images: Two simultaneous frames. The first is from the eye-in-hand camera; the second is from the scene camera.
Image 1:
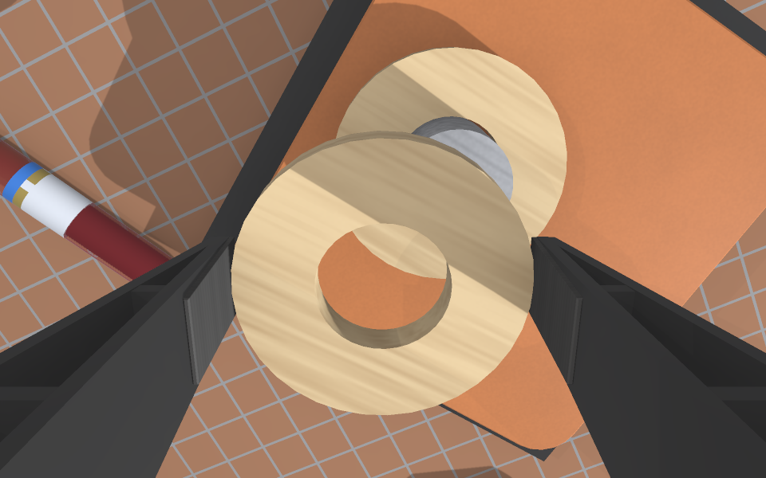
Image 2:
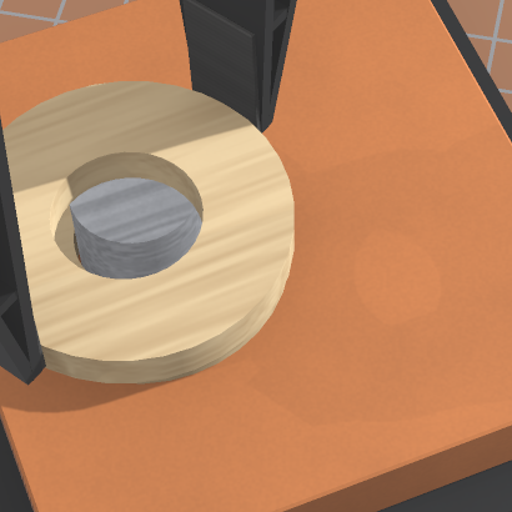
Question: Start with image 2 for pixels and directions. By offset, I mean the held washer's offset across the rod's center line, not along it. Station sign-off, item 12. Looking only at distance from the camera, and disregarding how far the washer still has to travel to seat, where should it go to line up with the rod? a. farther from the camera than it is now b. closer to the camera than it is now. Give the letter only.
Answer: a

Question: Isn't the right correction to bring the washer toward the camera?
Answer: No

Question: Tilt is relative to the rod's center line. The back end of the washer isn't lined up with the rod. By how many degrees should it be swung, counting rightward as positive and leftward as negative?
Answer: -2°
